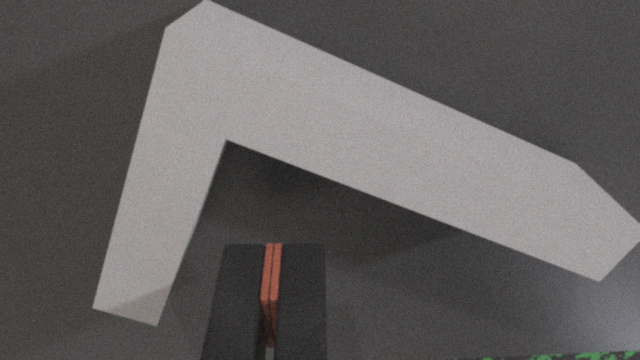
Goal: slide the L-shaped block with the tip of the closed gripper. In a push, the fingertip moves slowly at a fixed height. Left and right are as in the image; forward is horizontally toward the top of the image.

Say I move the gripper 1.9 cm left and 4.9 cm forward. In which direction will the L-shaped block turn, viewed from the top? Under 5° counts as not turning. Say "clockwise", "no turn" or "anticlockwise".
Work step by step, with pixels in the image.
The push goes from [276, 269] to [157, 63].
In the image, it goes mostly up.
The center of mass is at [321, 160]. Projected to the push's height, it's at [321, 178].
The push's line passes left of the center of mass.
Pushing up, left of the center of mass, turns it clockwise.
Answer: clockwise

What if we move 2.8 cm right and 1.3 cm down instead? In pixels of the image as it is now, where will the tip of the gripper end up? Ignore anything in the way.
[388, 234]
